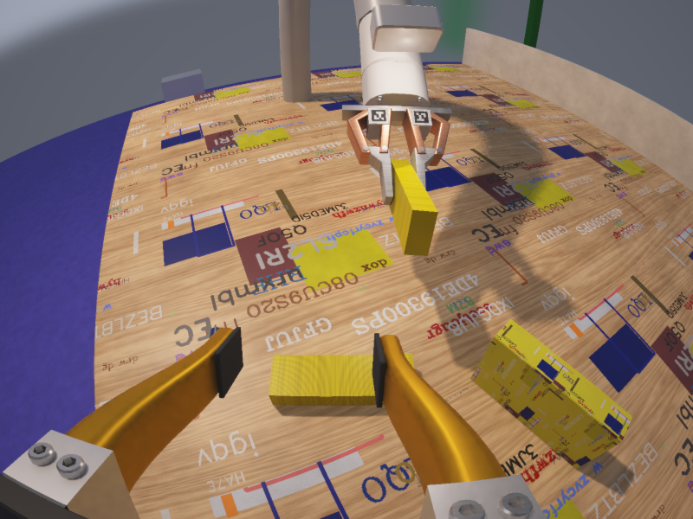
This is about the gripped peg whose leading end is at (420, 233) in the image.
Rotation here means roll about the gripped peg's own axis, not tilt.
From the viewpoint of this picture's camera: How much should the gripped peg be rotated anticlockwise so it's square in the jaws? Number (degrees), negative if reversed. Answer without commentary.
5
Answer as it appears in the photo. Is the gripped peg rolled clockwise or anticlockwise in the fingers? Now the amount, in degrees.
clockwise, 5°
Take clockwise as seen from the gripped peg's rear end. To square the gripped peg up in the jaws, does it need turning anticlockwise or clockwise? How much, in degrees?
clockwise, 5°
